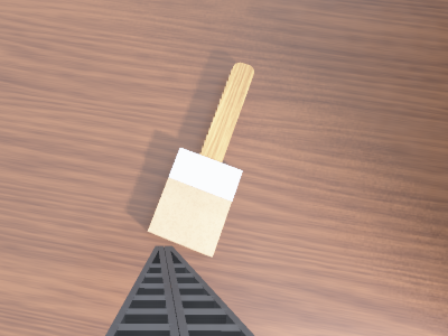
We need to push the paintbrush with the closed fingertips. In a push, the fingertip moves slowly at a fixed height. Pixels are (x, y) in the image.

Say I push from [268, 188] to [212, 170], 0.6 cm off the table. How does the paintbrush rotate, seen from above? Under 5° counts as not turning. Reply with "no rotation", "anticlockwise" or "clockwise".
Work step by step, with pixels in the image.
In the image, it goes mostly left.
The center of mass is at [206, 169].
The push's line passes through the center of mass.
Pushing left, through the center of mass, slides it with almost no turn.
Answer: no rotation
